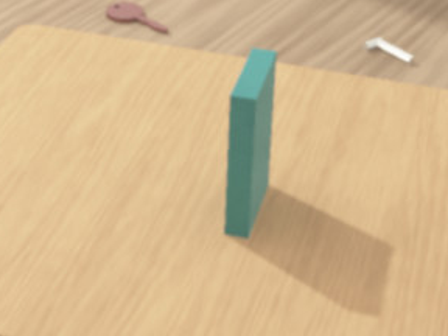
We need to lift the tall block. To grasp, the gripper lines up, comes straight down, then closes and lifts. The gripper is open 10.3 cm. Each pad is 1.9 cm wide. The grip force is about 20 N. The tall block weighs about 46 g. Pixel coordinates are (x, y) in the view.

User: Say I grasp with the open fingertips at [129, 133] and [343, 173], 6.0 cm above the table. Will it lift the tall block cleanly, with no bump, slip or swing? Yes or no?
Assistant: No
